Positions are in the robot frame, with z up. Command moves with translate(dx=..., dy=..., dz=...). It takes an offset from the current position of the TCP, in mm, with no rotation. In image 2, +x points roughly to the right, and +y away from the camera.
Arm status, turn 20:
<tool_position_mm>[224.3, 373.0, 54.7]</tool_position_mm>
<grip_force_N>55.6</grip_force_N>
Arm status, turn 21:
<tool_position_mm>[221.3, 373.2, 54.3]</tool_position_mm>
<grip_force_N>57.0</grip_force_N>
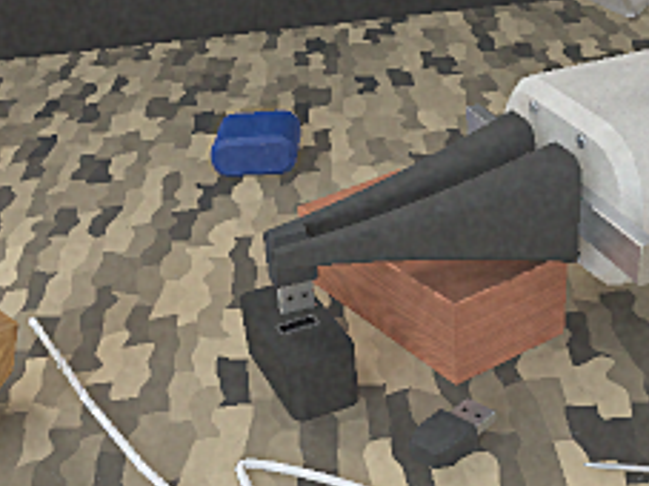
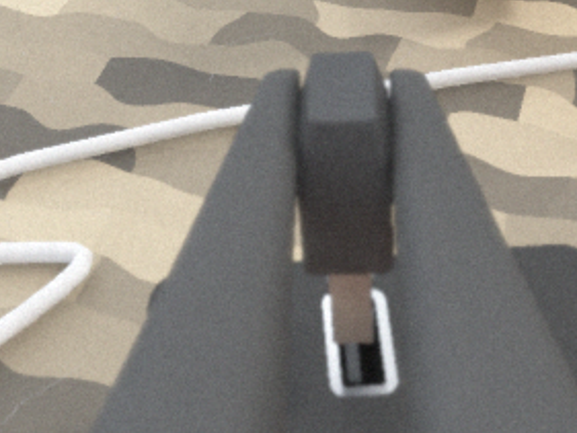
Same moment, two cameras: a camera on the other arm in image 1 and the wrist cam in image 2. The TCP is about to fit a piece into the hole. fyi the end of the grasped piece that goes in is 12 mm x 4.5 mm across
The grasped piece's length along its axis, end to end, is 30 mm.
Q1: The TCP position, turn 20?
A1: [224.3, 373.0, 54.7]

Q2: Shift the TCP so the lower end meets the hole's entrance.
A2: translate(dx=0.8, dy=0.6, dz=-7.3)

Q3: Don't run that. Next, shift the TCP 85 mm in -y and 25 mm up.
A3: translate(dx=0.0, dy=-85.0, dz=25.0)
